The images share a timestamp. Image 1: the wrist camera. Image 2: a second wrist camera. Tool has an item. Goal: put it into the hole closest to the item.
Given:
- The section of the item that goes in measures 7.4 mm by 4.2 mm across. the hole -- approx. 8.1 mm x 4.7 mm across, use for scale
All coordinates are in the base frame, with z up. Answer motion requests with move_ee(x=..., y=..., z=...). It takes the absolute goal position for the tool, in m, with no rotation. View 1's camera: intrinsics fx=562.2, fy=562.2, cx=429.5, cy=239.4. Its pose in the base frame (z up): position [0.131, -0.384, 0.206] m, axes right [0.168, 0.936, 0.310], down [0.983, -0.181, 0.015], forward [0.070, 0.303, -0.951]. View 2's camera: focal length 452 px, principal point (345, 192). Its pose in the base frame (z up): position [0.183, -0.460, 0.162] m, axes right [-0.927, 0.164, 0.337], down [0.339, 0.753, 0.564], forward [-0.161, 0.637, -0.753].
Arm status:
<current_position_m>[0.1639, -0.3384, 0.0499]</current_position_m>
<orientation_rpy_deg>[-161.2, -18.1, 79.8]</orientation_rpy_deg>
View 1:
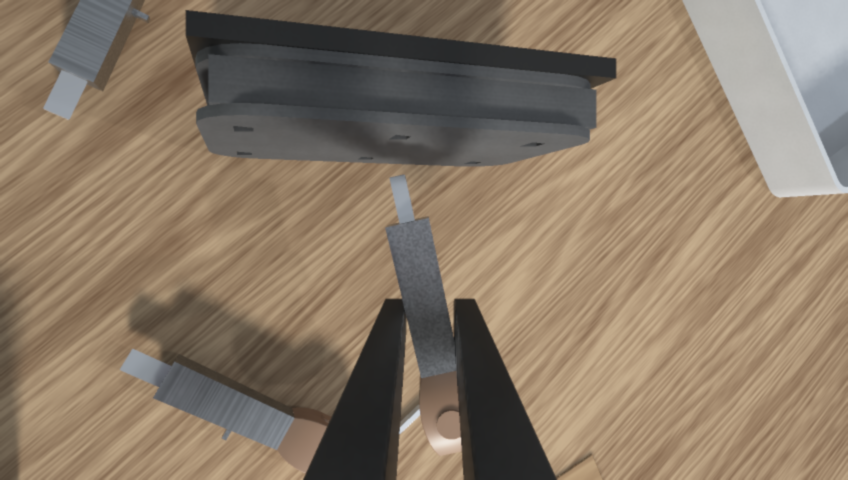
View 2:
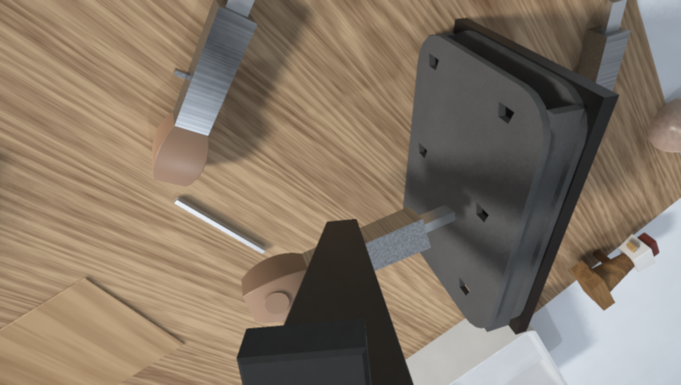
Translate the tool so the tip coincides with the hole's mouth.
move_ee(x=0.1540, y=-0.3369, z=0.0540)
